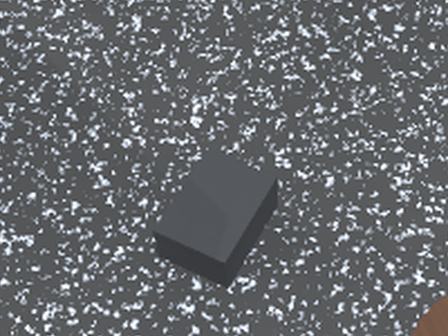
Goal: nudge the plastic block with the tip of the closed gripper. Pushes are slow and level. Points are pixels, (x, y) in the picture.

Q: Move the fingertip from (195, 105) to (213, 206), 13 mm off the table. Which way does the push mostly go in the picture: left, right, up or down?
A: down

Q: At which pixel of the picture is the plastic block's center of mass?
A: (217, 217)

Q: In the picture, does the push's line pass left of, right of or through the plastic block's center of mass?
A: Through it

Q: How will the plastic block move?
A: It slides along with almost no turn.
